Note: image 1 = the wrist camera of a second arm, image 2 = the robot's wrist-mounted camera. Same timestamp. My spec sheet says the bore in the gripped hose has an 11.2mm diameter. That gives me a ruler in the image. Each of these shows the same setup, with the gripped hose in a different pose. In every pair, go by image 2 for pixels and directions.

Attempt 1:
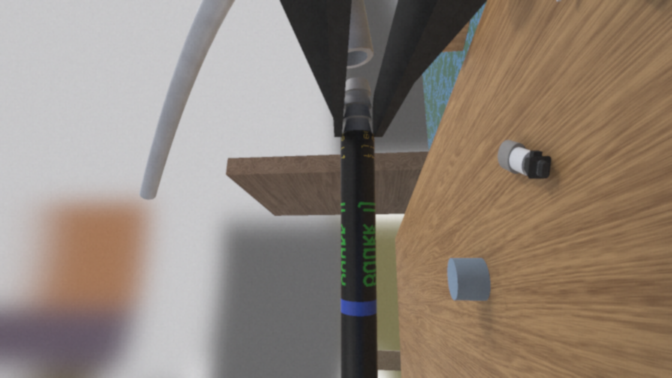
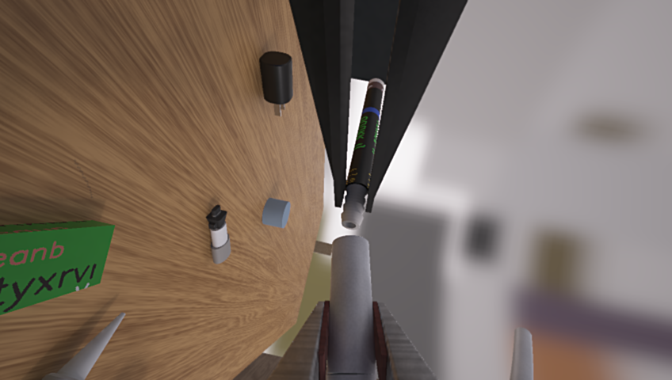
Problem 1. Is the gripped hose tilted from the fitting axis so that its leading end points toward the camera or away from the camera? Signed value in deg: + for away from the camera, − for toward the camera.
+2
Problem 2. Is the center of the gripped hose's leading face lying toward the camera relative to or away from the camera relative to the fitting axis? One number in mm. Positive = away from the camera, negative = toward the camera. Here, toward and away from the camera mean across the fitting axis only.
-0.7
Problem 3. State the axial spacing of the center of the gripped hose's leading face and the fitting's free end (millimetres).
9.1 mm

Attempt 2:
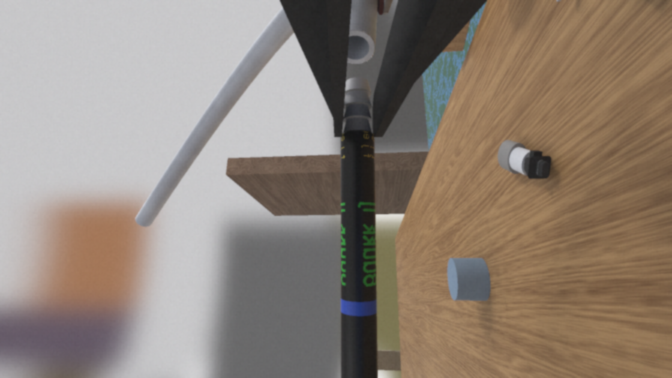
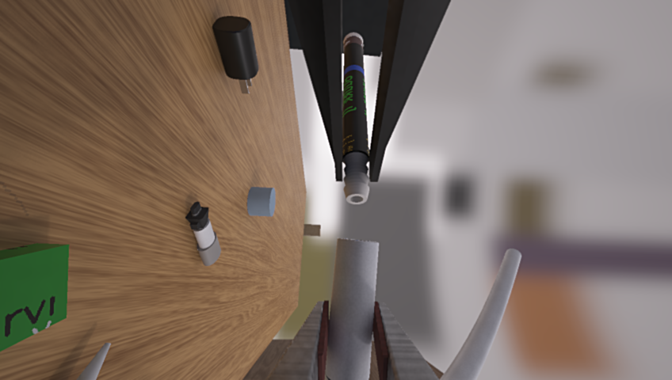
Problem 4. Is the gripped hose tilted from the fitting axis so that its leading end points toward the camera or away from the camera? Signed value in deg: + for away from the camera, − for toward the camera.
-21
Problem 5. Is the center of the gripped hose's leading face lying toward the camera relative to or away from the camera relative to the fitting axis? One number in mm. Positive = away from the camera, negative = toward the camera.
+3.7
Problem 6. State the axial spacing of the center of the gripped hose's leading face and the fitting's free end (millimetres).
16.0 mm
